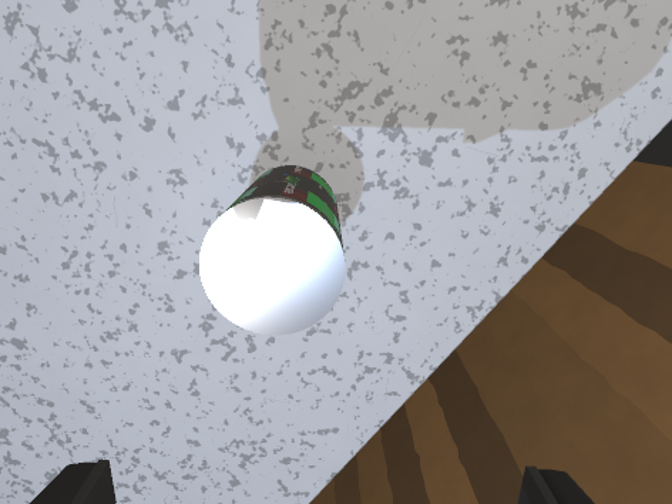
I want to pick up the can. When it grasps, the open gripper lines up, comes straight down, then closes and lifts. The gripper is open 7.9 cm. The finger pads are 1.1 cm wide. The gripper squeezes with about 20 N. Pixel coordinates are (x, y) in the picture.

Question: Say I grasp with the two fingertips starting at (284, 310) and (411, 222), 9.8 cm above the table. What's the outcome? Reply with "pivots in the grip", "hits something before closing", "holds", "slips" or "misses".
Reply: hits something before closing
